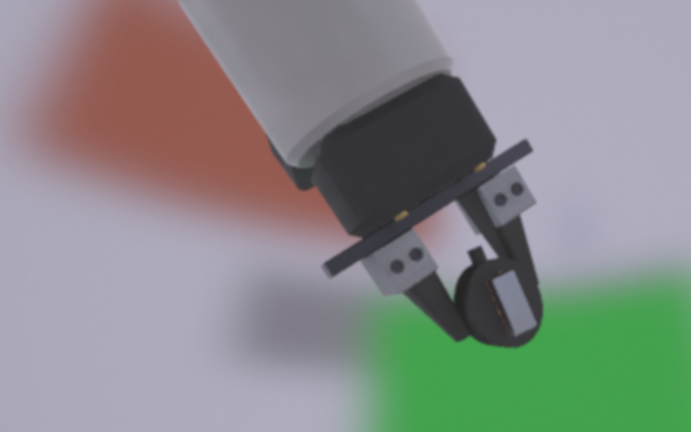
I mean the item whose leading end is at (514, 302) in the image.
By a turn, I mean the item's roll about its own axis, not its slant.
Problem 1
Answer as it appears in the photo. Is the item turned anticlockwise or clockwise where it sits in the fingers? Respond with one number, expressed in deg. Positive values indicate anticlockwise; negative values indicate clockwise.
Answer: -9
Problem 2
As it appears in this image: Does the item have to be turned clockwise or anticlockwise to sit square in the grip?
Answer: anticlockwise
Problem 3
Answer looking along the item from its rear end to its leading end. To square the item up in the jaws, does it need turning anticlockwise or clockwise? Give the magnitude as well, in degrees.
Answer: 9 deg clockwise
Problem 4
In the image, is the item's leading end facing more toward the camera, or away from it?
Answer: toward
